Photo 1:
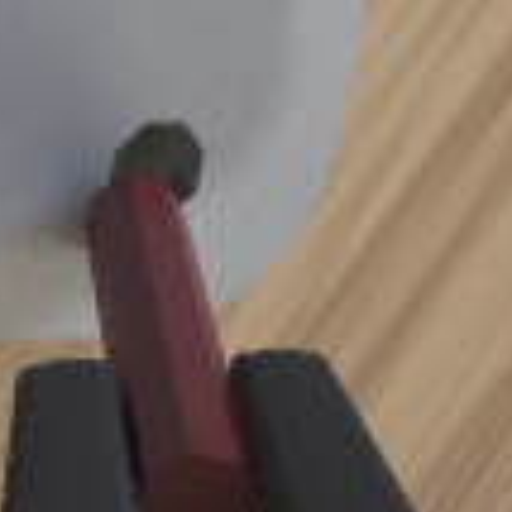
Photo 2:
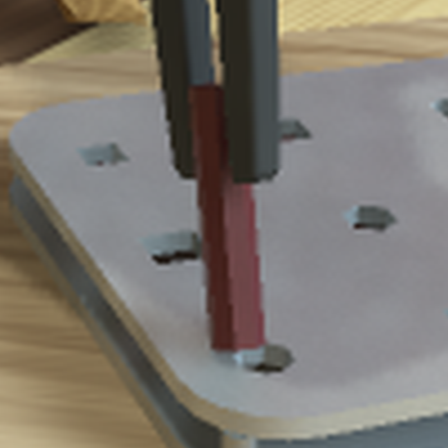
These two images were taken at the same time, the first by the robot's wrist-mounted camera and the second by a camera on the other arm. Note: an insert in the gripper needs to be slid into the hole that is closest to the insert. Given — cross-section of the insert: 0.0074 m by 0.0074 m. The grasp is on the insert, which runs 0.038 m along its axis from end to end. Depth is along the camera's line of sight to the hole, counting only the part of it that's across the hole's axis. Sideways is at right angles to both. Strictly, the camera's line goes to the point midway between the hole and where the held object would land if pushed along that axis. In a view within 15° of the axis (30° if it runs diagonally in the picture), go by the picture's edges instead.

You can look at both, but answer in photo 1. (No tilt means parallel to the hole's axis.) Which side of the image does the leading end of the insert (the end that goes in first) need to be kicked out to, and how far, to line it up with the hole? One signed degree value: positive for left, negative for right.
13°
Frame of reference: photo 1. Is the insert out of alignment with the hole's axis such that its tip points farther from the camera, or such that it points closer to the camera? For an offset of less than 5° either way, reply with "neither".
Farther
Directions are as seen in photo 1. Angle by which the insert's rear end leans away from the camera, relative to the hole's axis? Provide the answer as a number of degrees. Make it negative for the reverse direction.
-17
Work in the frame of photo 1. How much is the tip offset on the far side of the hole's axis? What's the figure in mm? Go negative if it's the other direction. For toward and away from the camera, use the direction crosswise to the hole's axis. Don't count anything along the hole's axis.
1
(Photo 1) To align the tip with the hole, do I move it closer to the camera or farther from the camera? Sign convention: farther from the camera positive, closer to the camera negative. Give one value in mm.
-1
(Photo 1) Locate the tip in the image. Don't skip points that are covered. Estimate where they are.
(134, 221)
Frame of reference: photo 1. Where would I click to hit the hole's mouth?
(156, 171)
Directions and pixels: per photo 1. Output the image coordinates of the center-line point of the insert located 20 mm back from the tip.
(164, 357)
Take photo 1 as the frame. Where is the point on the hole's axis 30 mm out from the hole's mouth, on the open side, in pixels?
(365, 394)
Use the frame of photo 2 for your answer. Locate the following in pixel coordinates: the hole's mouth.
(264, 357)
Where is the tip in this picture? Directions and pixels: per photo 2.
(238, 346)
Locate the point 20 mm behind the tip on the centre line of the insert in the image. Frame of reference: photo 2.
(226, 207)
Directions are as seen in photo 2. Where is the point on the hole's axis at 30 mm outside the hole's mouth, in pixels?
(276, 169)
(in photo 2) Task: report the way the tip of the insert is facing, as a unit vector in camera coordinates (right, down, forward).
[0.07, 0.96, 0.26]
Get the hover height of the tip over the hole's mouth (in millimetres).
1
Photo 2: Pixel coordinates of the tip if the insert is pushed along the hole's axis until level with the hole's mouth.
(237, 354)
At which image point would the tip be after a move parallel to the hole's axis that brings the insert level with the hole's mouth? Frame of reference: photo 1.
(126, 212)
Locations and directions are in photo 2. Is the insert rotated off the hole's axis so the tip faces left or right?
Right
